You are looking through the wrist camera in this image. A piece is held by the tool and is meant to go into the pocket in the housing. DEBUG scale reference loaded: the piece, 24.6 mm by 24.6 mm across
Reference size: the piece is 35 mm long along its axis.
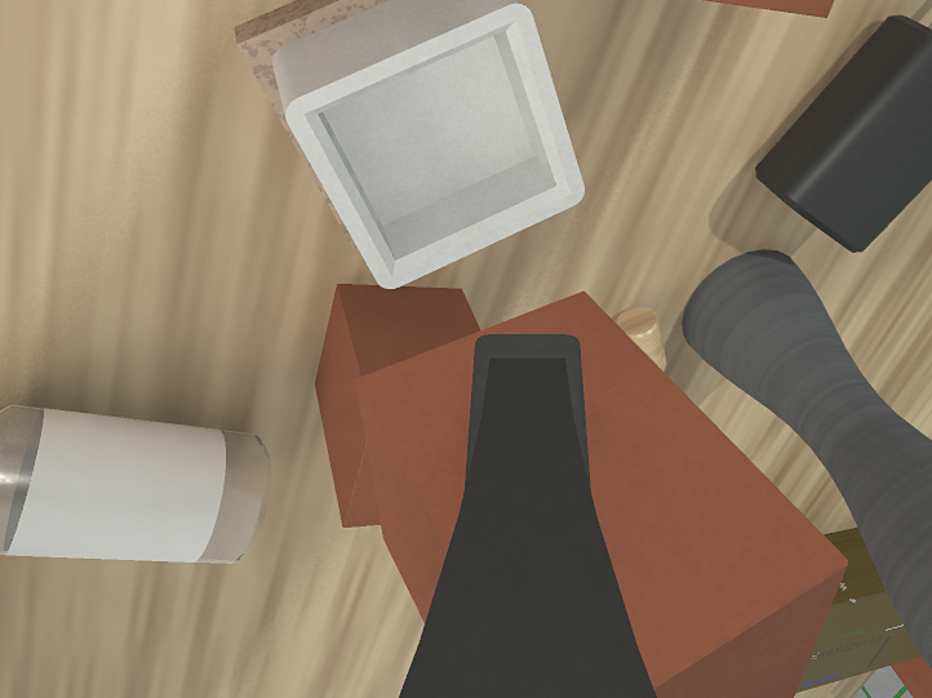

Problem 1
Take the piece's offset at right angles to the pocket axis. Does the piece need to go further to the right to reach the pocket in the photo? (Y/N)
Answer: Y

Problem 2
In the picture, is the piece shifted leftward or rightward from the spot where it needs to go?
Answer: It's shifted leftward.

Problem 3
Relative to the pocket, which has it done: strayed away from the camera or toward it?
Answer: away

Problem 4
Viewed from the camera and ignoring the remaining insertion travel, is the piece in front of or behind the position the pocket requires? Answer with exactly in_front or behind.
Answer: behind

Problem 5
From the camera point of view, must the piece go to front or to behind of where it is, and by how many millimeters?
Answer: To front, 4.8 mm

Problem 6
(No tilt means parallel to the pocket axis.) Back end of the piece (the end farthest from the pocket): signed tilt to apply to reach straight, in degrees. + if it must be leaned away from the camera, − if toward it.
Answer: -4°

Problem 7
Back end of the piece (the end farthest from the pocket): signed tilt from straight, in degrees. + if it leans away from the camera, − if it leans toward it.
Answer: 4°

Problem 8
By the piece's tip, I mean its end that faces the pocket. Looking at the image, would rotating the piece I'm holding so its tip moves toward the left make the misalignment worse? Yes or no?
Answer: Yes

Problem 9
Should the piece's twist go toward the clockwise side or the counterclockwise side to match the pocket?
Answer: counterclockwise
